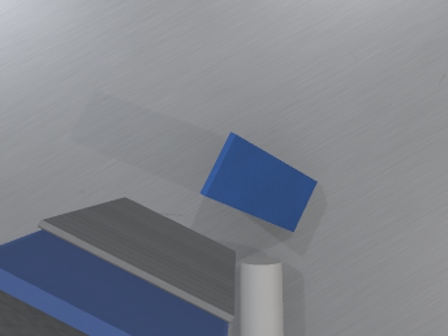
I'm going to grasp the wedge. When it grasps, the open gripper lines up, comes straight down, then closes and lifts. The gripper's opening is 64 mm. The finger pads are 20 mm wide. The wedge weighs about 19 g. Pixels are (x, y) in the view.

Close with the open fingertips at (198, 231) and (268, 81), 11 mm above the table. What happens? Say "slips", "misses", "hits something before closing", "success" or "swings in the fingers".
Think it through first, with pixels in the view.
Way in: clear.
The fingers overlap it by 32 mm from their tips.
Width at the pads: 22 mm
Once gripped, the pads press on it head-on.
Weight: about 19 g
Center of mass: (250, 179), 10 mm horizontally from the middle of where it's gripped
The pads can hold that.
Answer: success
